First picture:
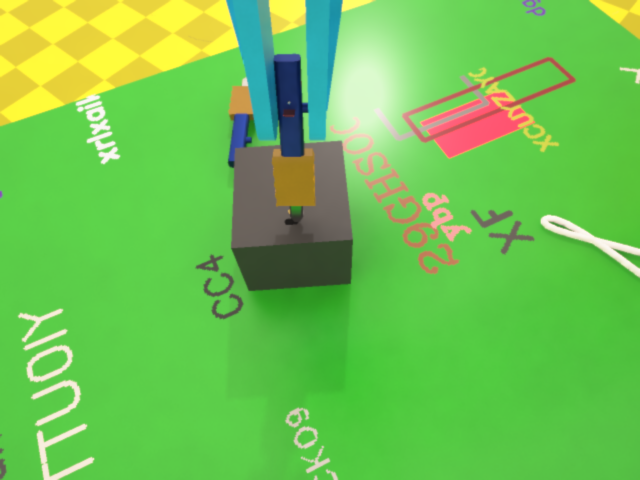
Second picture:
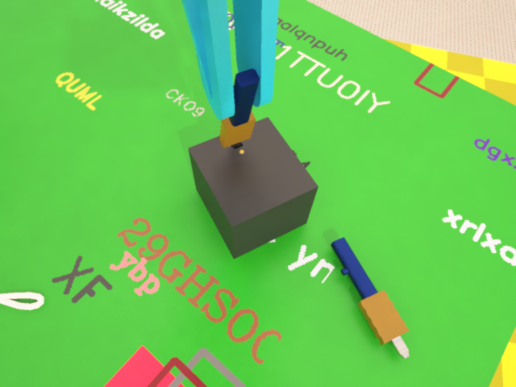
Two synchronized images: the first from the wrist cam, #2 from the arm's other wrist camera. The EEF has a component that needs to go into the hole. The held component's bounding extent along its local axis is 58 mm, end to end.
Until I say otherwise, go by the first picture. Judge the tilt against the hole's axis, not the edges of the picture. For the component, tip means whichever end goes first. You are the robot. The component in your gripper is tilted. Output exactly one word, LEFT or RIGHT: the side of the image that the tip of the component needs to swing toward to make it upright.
RIGHT
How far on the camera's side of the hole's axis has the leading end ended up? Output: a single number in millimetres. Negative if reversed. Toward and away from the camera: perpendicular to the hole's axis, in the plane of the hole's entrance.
0.5
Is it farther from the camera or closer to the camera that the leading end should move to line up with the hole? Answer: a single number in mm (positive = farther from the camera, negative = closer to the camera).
0.5
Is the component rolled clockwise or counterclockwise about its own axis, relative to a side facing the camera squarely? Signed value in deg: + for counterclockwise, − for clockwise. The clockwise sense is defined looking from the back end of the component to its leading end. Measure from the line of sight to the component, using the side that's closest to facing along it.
-4
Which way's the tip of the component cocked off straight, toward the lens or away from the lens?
Toward
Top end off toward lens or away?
away
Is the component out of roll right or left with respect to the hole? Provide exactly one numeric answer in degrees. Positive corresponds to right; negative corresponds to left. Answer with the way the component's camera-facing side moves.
-3
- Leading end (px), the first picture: [297, 220]
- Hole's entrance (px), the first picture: [291, 221]
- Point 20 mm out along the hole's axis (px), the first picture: [285, 188]
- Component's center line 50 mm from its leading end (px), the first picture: [288, 85]
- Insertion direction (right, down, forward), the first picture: [0.04, 0.50, 0.86]
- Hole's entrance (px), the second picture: [237, 145]
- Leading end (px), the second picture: [233, 145]
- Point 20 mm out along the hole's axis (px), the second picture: [237, 116]
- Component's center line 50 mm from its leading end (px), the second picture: [244, 90]
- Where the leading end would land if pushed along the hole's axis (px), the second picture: [233, 146]
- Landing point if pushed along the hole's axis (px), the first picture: [297, 221]
